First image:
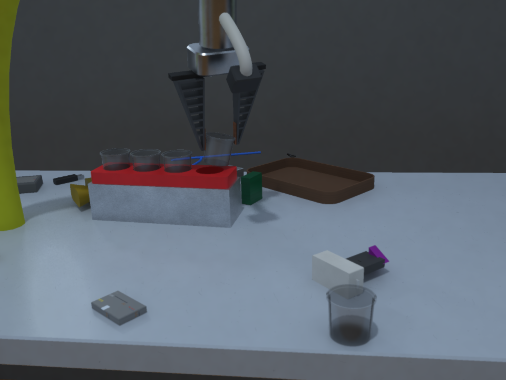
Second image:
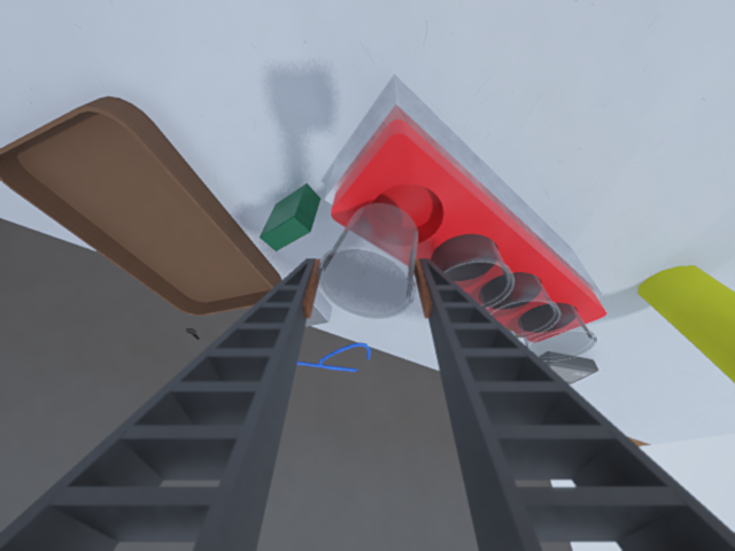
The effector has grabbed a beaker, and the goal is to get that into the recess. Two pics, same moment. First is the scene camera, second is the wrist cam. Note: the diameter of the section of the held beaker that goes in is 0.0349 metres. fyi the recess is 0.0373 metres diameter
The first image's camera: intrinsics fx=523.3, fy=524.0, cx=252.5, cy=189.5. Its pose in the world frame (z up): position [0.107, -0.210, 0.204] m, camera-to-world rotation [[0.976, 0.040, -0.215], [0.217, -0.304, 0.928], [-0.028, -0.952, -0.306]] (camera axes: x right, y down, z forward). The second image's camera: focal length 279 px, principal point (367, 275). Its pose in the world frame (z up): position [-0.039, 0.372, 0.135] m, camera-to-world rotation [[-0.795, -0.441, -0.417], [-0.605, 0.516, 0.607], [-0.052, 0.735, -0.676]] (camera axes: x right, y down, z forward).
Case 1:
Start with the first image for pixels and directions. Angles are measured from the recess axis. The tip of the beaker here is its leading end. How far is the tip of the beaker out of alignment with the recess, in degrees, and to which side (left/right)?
11 degrees, left
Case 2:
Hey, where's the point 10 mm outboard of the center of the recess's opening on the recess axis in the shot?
(209, 162)
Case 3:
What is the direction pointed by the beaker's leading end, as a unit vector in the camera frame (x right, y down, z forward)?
[-0.17, 0.95, 0.26]
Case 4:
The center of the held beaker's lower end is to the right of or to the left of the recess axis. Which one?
right
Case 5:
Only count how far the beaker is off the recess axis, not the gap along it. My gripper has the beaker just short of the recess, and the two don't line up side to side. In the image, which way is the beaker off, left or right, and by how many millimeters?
Right, 9 mm
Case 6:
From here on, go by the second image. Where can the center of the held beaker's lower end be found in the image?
(382, 234)
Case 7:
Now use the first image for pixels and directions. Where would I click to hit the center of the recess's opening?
(209, 170)
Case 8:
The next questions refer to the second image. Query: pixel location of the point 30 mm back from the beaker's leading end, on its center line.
(368, 276)
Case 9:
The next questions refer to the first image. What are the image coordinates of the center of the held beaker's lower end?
(216, 162)
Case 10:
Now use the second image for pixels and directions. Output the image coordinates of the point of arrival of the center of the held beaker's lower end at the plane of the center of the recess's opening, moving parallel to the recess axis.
(383, 224)
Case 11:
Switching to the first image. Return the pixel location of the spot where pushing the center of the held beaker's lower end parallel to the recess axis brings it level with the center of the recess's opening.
(216, 168)
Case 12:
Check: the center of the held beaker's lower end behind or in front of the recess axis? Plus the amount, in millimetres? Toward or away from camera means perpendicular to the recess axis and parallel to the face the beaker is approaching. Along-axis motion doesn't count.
behind, 8 mm
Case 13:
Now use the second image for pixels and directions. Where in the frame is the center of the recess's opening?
(405, 217)
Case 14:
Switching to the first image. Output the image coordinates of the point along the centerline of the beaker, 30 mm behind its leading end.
(219, 140)
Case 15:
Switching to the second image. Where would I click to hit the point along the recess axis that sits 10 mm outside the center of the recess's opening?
(406, 230)
